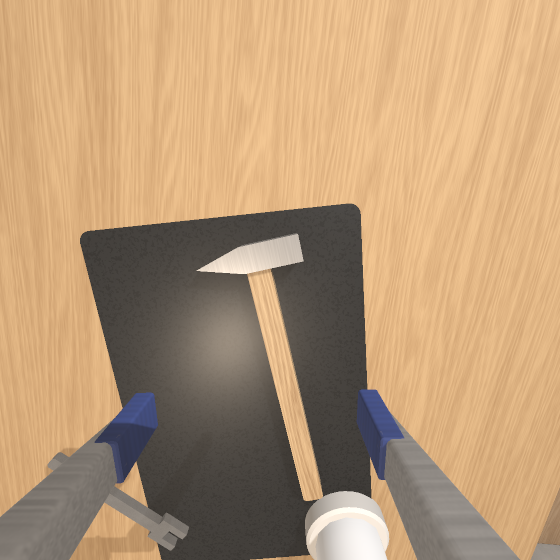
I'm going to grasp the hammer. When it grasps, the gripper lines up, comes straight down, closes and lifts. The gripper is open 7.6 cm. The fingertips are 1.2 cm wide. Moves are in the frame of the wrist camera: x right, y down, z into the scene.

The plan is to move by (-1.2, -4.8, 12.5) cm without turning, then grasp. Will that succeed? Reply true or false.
false

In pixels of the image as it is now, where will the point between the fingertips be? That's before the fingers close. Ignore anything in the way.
(256, 280)

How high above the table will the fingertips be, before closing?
1.9 cm

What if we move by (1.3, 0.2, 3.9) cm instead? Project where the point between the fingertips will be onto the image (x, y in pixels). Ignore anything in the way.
(288, 375)

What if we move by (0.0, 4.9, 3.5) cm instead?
(262, 471)

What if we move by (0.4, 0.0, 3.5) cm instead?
(270, 374)

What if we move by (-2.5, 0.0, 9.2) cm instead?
(233, 346)

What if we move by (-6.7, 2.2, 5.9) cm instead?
(154, 396)

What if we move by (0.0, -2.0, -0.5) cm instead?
(255, 359)

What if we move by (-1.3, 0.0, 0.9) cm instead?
(227, 397)

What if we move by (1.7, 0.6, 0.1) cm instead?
(301, 423)
